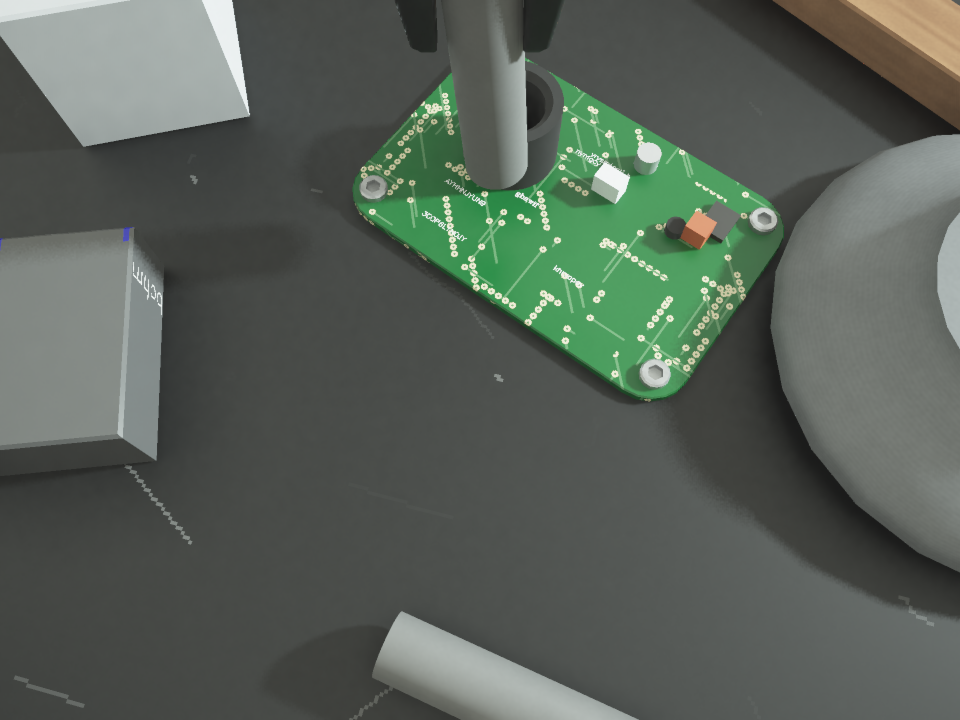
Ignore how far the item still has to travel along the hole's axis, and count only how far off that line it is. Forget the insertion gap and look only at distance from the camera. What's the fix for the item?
Move it away from the camera.

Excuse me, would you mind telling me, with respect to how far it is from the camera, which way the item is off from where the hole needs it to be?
Too near the camera

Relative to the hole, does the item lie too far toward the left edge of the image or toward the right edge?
It lies too far toward the left edge.

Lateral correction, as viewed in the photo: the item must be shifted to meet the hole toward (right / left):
Right

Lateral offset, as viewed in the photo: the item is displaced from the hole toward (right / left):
Left

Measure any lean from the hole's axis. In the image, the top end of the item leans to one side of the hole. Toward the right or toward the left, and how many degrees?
Toward the left, 4°

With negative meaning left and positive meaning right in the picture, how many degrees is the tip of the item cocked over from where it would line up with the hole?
4°
